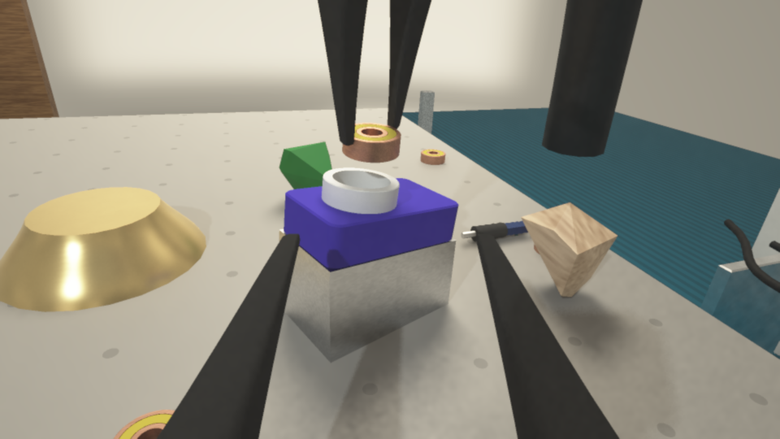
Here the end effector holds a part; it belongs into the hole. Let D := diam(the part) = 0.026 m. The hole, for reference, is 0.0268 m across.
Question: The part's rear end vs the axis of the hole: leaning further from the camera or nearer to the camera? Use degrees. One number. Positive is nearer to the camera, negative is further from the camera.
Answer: 8
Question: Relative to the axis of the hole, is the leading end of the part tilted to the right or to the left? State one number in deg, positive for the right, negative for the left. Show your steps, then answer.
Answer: Leading end at (370, 151)
10 mm back along its center line: (372, 130)
If it were straight, that would be at (373, 129)
The difference has a component of 1.2 px to the left
At about 2.26 px/mm, that's 1.2 / 2.26 = 0.5 mm
Its rear end leans asin(0.5 / 10) = 3° that way, so its leading end points to the right
Answer: 3
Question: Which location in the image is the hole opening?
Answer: (361, 178)
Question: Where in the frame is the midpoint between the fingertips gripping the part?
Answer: (371, 136)
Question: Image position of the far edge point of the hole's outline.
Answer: (362, 170)
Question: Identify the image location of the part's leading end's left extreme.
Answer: (342, 149)
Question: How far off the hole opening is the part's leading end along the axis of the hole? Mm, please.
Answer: 12.3 mm
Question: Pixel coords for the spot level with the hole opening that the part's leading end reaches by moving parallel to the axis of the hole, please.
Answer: (367, 177)
